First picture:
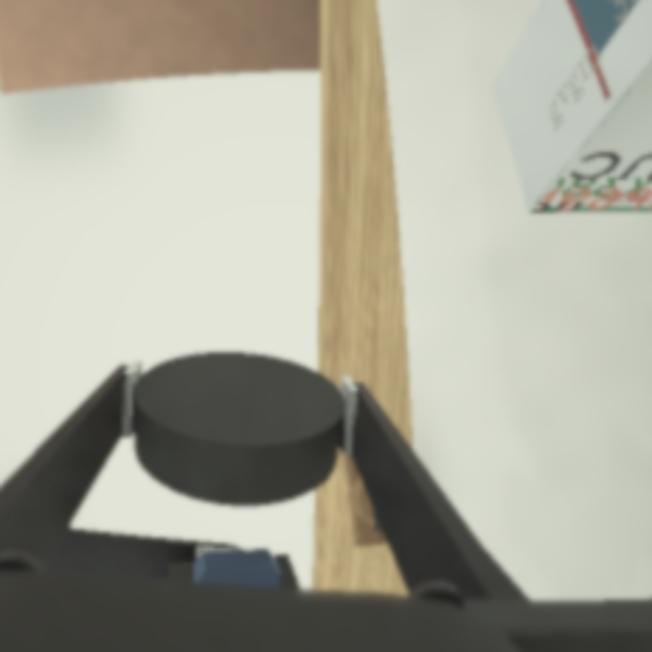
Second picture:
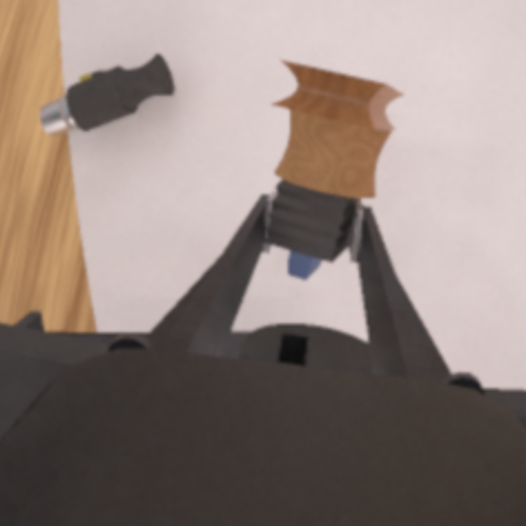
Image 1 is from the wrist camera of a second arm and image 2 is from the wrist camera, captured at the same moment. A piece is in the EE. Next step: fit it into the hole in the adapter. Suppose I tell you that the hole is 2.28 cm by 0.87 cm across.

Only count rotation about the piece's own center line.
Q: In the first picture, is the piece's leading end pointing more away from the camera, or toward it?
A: Toward
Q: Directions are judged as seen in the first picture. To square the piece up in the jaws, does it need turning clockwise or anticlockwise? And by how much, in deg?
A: 13° clockwise
